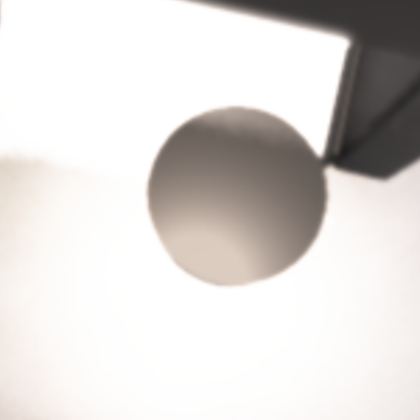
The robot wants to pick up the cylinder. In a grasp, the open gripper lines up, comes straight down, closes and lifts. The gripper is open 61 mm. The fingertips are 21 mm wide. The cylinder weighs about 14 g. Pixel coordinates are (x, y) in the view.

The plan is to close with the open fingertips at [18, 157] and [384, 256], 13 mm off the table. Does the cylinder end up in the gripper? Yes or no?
Yes
